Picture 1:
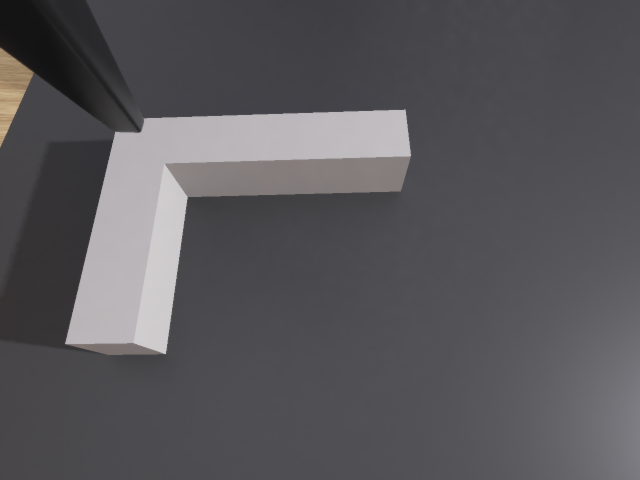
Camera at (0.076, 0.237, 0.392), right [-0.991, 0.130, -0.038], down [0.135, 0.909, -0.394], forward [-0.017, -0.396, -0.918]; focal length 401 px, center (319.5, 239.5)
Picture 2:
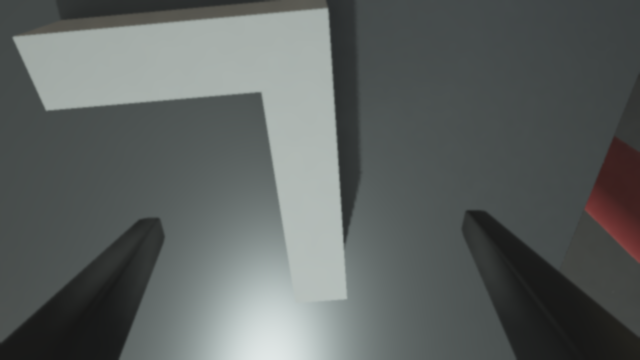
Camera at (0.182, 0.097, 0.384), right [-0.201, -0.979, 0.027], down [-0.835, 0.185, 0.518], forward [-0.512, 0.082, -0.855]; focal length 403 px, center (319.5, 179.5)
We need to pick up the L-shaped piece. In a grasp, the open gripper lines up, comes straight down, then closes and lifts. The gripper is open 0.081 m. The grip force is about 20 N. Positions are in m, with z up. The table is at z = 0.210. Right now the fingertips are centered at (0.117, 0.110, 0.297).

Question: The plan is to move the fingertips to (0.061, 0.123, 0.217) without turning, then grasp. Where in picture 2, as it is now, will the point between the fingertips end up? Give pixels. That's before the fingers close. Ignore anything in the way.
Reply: (310, 217)

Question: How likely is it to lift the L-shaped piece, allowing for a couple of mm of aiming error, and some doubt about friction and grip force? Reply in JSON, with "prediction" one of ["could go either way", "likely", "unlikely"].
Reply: {"prediction": "likely"}
